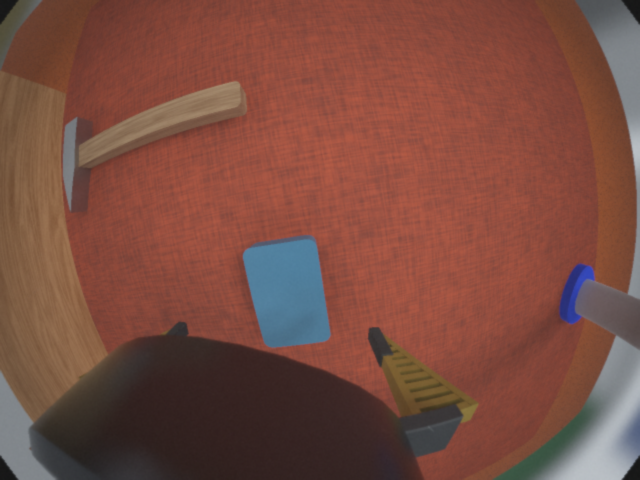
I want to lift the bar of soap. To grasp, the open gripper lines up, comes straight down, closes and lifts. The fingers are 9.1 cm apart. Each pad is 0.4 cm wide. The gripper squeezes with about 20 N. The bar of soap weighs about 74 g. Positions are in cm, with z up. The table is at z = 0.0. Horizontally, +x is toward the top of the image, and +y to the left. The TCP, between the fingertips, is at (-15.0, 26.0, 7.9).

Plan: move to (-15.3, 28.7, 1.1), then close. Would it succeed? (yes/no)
no
